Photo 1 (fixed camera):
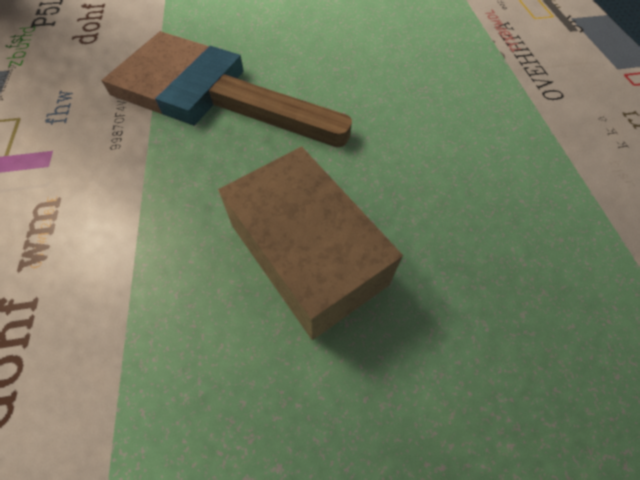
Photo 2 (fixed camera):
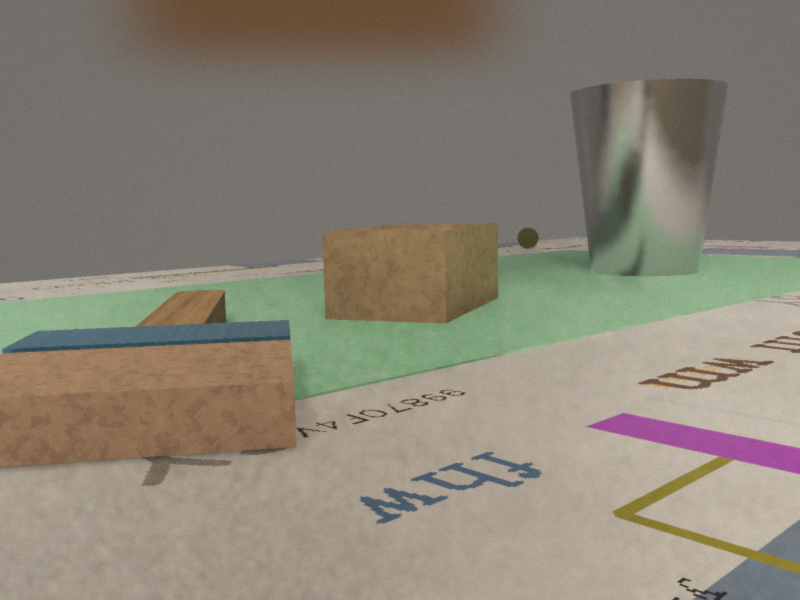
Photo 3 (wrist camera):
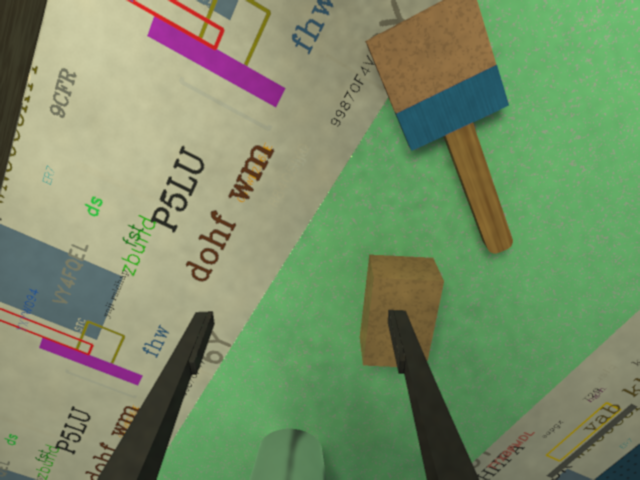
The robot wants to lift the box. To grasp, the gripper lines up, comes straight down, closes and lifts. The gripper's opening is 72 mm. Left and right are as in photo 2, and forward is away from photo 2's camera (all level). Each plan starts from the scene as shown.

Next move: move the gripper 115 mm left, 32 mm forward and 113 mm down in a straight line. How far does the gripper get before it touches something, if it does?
All the way

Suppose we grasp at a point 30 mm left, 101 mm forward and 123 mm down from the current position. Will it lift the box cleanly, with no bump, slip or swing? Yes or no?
Yes

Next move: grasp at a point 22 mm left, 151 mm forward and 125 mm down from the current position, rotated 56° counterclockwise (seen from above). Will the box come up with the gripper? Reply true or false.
false
